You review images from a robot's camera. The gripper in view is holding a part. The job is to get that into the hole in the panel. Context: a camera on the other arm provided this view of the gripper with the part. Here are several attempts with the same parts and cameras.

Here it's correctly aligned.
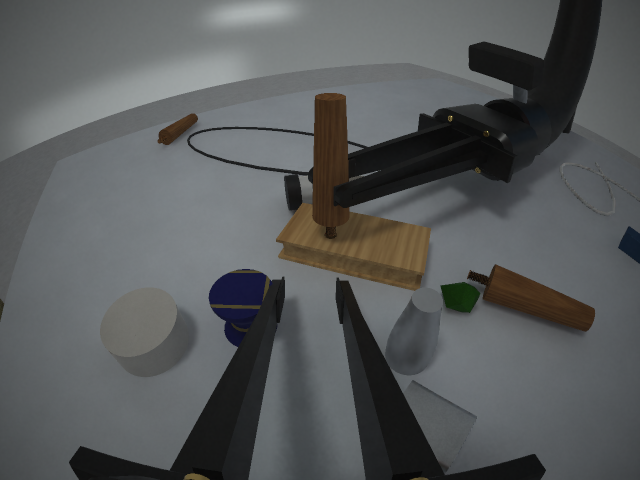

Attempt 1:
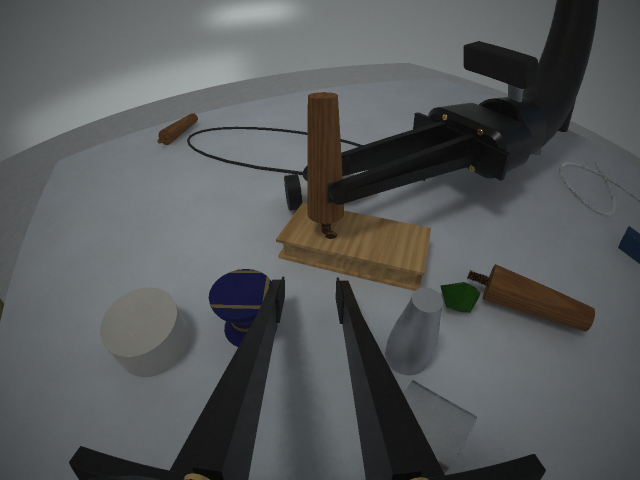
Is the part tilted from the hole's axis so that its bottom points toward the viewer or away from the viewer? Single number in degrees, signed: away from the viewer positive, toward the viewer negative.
-2

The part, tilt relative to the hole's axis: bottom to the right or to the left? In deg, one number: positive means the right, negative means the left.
+1

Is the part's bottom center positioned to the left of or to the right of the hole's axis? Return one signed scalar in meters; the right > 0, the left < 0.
-0.0029
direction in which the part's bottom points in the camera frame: [0.04, 0.79, 0.62]
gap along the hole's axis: 0.0002 m

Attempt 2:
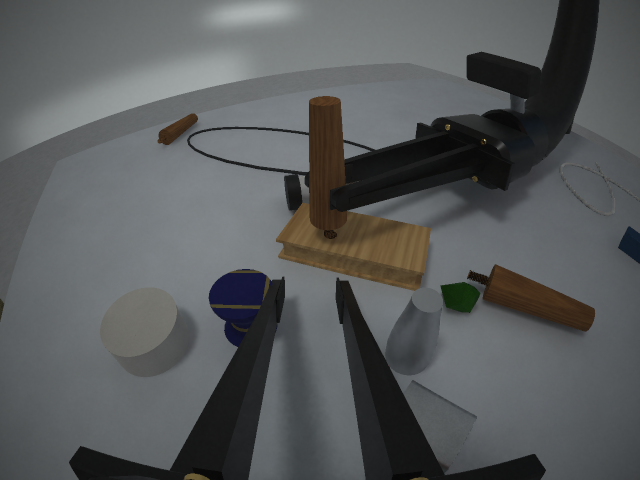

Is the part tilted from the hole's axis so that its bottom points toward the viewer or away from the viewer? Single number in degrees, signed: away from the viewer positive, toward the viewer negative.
+3

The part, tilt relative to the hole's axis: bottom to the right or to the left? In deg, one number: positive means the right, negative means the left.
+1

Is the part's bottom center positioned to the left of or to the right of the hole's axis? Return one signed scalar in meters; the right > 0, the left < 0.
-0.0012
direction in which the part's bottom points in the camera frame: [0.05, 0.74, 0.68]
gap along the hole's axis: 0.0003 m

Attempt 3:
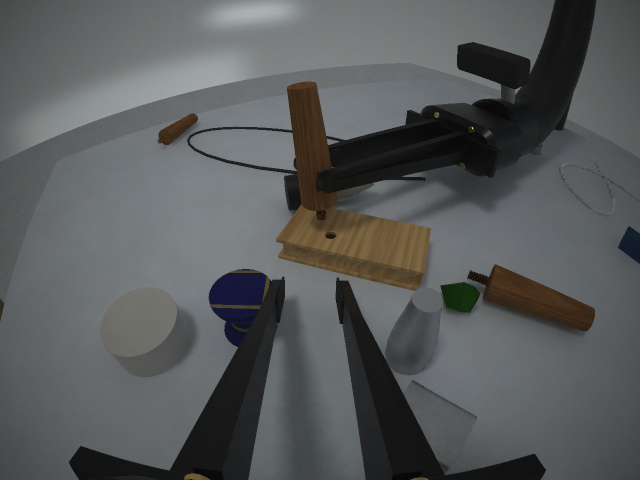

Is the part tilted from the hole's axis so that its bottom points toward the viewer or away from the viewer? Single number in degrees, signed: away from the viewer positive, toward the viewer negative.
+2

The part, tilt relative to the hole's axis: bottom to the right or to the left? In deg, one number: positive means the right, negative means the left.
+6

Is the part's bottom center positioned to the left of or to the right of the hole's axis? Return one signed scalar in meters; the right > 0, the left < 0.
-0.0055
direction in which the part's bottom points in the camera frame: [0.13, 0.75, 0.65]
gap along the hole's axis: 0.0055 m
